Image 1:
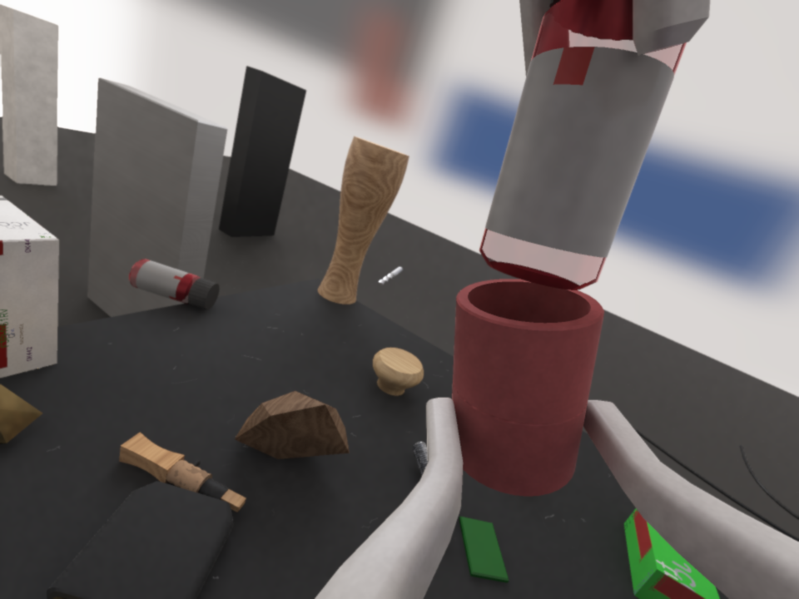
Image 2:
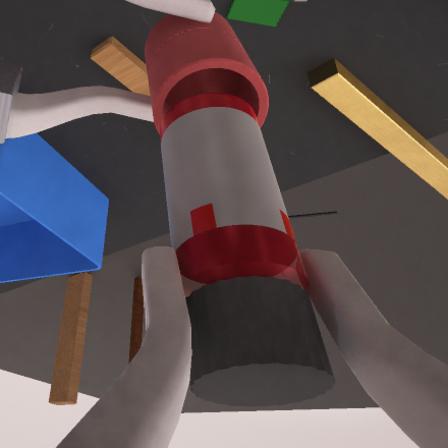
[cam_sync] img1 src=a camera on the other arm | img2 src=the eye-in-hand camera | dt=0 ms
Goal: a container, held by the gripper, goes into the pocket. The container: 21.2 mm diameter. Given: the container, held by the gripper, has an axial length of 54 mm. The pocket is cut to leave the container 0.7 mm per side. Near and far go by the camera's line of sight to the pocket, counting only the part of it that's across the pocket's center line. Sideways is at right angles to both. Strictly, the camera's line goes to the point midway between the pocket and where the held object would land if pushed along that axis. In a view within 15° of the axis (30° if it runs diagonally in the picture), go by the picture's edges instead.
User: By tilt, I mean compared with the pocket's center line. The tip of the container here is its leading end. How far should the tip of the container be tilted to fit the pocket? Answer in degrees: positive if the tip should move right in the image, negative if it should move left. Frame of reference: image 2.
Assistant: -4°

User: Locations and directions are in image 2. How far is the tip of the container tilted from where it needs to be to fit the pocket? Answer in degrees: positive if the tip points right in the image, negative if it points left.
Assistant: +4°

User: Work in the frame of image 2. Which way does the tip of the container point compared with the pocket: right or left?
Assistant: Right

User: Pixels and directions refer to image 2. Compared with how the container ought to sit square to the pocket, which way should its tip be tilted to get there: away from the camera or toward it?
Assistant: Away from the camera

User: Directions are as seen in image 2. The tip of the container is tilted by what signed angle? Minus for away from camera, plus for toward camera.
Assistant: +12°

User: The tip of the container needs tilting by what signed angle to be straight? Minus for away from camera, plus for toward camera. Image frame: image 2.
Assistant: -12°

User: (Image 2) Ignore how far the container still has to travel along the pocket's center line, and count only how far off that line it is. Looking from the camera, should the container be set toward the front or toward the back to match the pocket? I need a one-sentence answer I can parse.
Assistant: It should be set toward the back.

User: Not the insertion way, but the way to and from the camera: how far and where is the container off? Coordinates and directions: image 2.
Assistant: 1.2 mm too close to the camera

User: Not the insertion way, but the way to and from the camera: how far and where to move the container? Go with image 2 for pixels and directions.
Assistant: 1.2 mm farther from the camera

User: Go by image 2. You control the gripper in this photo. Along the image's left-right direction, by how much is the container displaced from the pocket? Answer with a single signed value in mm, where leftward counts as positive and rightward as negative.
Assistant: +1.7 mm

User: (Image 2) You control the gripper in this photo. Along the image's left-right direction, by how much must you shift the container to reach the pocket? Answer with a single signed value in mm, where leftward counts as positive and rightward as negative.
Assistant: -1.7 mm
